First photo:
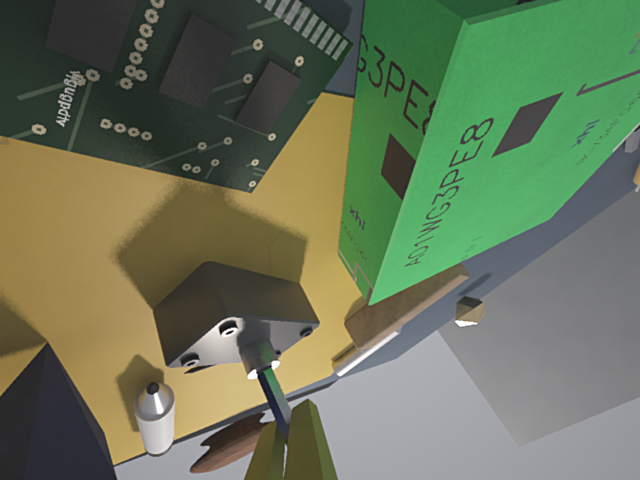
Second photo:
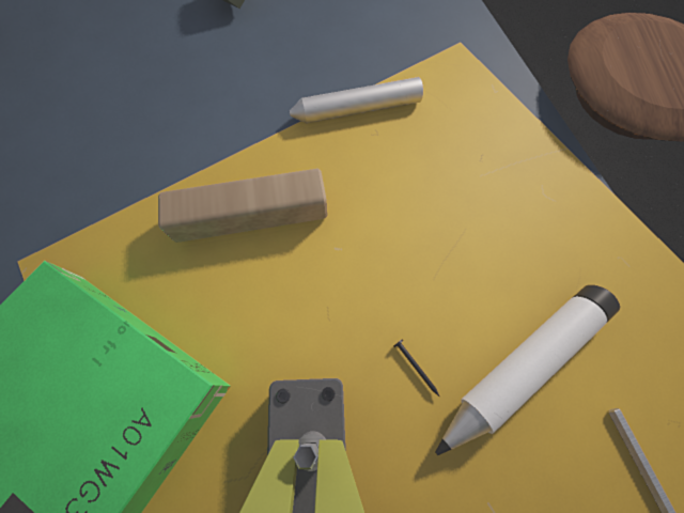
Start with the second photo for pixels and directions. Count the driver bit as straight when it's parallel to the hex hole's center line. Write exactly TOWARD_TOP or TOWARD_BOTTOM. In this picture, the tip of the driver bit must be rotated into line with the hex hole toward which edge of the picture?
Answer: TOWARD_TOP
